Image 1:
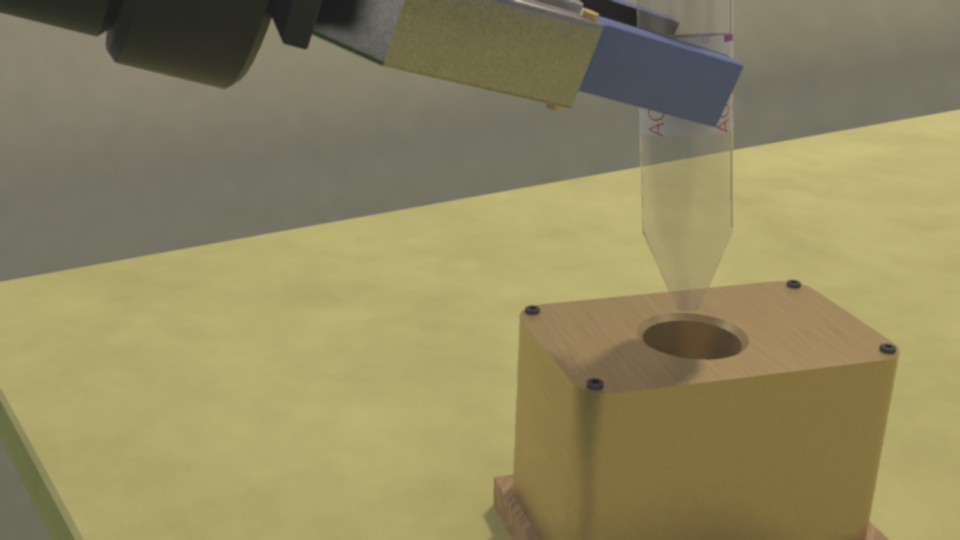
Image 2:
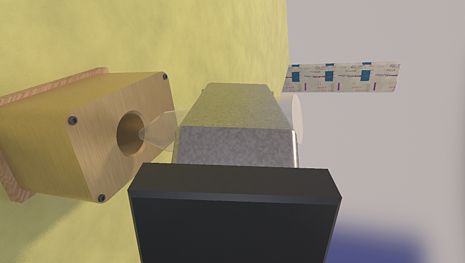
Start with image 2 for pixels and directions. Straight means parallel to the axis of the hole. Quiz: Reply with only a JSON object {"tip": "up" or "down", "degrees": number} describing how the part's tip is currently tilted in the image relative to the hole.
{"tip": "down", "degrees": 7}

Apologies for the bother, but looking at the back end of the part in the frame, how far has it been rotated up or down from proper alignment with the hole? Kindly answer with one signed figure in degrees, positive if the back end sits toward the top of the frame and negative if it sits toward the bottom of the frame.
+7°

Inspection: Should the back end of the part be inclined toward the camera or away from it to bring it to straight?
The back end should be inclined 6° away from the camera.

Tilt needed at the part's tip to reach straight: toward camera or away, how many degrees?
Toward, 6°

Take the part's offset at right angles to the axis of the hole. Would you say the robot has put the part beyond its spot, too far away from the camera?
No

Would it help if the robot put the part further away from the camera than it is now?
Yes
